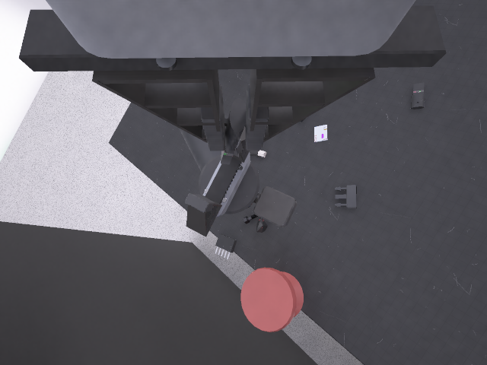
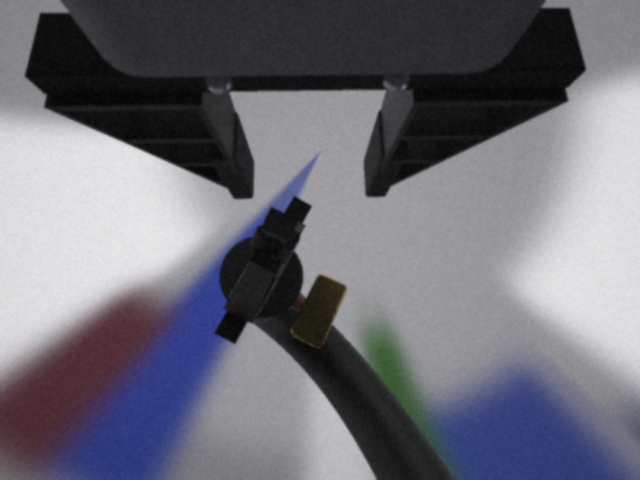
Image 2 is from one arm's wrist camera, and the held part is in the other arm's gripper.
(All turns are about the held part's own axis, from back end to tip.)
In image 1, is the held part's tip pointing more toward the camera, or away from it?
Away

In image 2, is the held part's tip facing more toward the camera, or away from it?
Toward

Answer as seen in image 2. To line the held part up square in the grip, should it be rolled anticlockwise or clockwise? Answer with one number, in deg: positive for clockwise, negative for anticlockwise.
4.5
